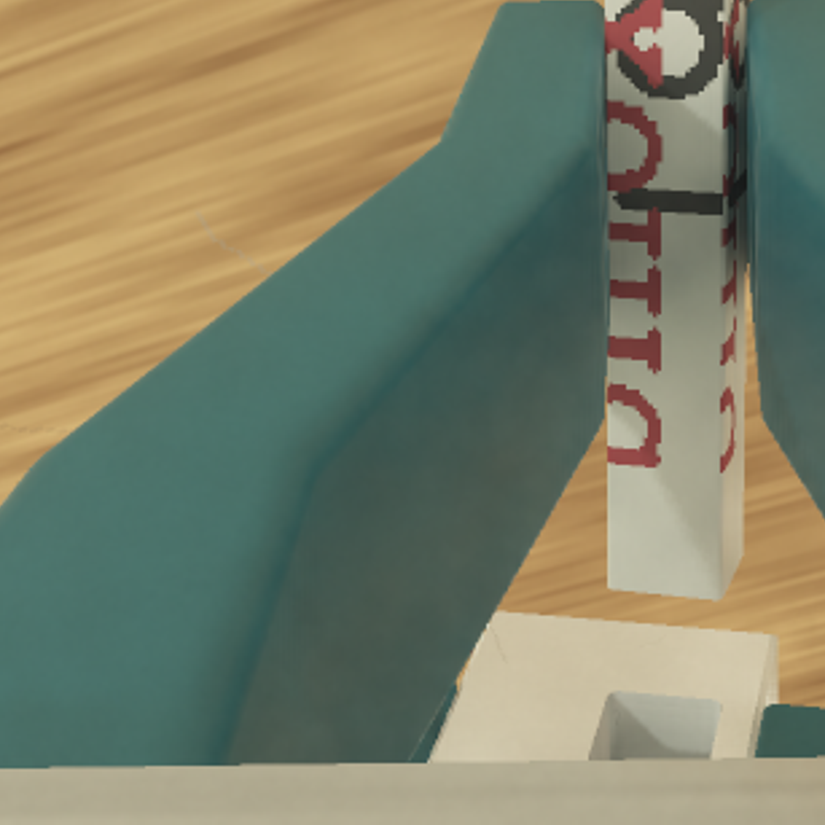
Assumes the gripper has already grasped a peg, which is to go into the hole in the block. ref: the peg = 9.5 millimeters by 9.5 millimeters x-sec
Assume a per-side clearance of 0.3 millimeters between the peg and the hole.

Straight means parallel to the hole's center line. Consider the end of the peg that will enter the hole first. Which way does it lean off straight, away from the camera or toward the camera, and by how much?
Toward the camera, 8.9°

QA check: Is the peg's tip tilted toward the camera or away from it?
The tip is tilted 8.9° toward the camera.

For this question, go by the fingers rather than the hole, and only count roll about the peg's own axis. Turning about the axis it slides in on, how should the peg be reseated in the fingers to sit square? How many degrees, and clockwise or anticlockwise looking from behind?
12.9 degrees anticlockwise

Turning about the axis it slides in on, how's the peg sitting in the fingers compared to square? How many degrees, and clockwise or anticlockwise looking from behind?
12.9 degrees clockwise

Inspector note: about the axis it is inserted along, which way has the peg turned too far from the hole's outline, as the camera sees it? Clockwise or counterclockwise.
clockwise

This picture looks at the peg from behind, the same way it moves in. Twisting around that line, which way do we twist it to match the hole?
Counterclockwise.

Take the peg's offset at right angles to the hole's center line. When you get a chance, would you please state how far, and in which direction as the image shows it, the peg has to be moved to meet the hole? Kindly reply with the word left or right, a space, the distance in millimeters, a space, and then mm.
left 2.0 mm
